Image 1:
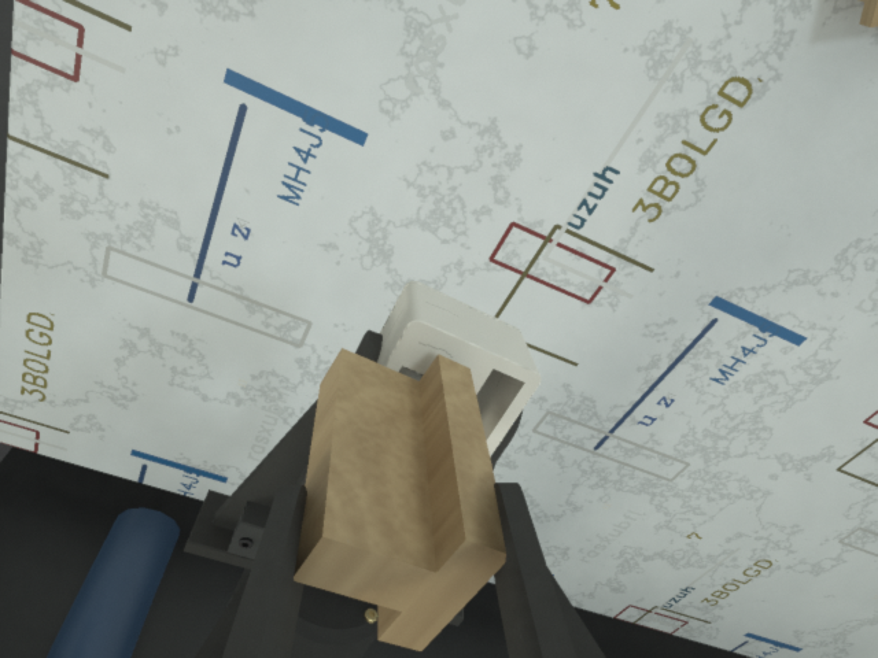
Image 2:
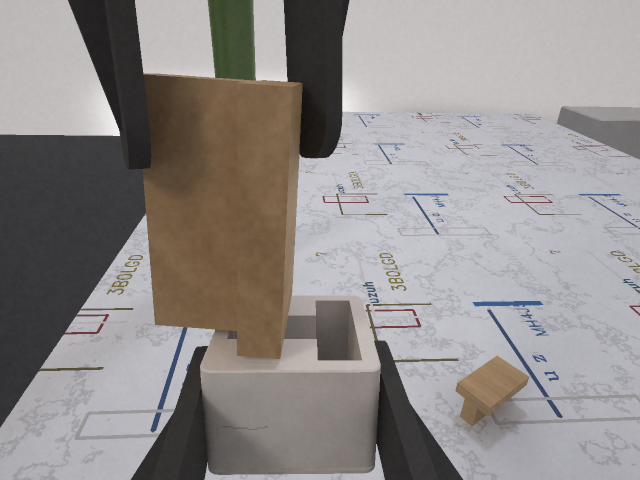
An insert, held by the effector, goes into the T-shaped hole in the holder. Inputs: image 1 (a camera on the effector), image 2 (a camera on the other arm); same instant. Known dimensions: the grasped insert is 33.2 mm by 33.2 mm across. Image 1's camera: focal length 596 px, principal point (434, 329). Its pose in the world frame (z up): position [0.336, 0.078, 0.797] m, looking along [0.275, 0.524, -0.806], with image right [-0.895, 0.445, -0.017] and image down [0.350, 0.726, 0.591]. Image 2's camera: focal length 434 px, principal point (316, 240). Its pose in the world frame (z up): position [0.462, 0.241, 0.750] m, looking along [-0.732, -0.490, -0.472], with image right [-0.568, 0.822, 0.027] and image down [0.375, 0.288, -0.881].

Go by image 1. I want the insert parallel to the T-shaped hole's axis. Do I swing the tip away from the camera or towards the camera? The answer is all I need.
away
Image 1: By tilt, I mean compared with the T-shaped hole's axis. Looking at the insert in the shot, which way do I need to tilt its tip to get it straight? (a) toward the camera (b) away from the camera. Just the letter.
b
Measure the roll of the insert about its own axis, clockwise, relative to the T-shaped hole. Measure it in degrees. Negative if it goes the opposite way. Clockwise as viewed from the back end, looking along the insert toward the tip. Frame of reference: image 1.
2.7
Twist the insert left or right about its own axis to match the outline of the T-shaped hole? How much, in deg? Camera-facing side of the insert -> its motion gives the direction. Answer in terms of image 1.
left, 2.7°
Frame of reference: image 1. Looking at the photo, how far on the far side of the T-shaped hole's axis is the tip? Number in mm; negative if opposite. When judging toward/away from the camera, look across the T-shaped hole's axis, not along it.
-8.9
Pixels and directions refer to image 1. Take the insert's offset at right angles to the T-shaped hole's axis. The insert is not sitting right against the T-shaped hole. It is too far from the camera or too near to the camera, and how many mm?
Too near to the camera, by 8.9 mm.
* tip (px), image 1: (386, 389)
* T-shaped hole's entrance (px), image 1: (444, 406)
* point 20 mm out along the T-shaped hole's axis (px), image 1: (450, 449)
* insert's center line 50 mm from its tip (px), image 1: (388, 540)
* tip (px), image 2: (225, 316)
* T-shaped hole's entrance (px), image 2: (293, 326)
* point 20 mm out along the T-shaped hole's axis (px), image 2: (292, 257)
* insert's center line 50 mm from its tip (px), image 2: (223, 125)
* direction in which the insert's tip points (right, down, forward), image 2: [-0.07, 0.93, 0.36]
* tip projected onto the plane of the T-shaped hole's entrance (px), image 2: (226, 327)
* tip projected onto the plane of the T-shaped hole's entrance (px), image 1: (386, 383)
